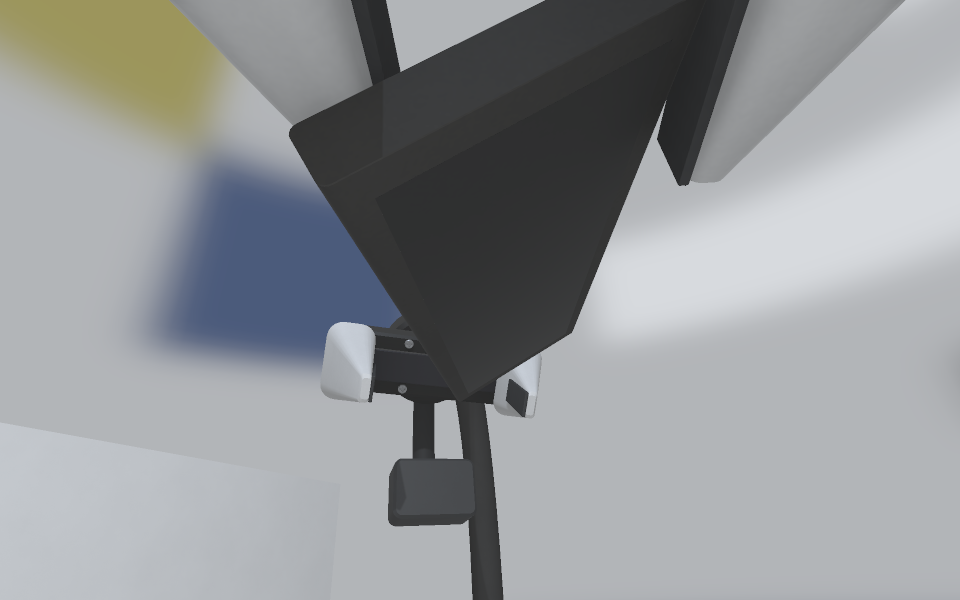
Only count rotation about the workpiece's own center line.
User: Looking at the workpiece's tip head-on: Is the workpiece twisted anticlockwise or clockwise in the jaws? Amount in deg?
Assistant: clockwise, 28°

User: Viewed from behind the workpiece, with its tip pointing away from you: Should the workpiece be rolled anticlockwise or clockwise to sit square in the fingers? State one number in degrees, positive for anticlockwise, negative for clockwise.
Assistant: -28

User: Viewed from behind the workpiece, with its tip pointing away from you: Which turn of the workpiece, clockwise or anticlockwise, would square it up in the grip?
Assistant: clockwise

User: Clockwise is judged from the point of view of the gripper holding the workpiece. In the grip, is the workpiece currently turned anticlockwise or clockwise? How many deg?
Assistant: anticlockwise, 28°
